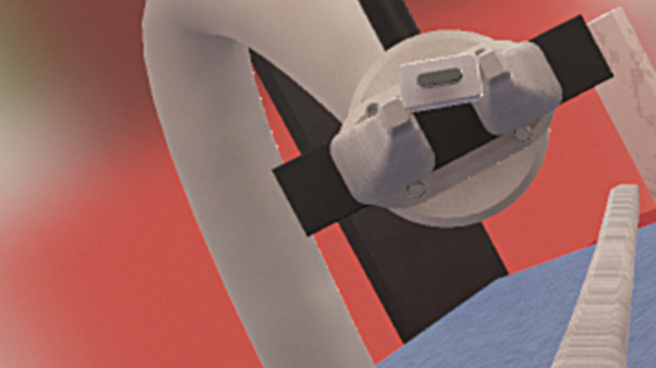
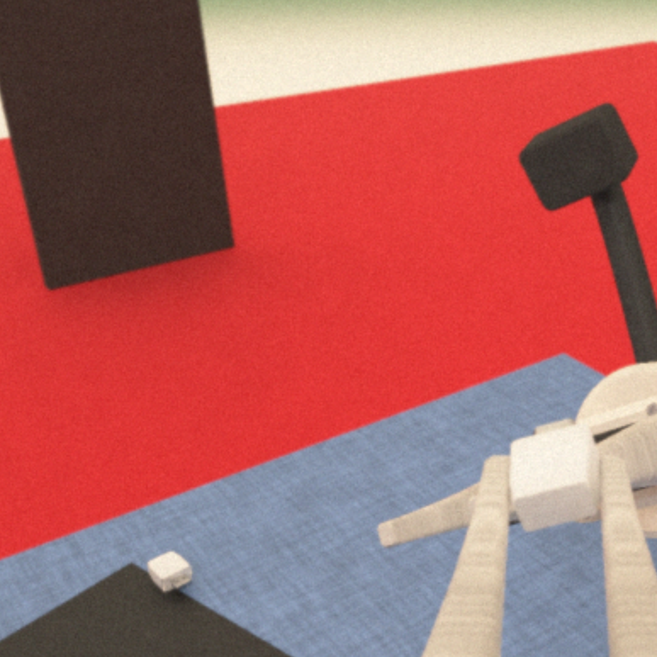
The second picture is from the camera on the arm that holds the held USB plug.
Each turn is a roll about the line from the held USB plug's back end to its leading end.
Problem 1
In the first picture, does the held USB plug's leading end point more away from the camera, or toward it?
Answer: Toward
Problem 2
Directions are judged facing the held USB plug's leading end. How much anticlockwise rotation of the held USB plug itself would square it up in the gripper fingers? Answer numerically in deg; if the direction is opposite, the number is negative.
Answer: 18
